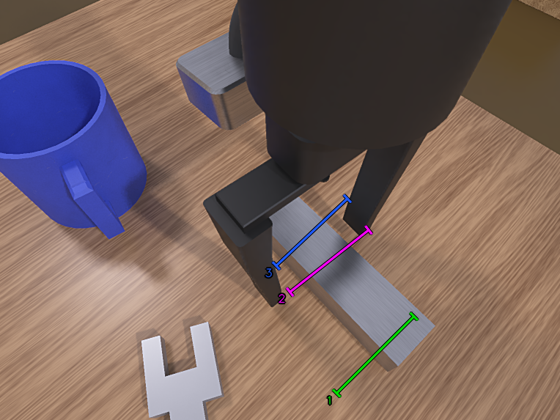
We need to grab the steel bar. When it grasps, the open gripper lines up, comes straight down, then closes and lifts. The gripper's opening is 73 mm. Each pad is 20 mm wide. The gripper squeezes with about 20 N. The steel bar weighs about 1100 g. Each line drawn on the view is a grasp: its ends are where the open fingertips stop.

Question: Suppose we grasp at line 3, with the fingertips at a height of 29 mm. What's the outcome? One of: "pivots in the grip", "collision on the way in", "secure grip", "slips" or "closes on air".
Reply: closes on air
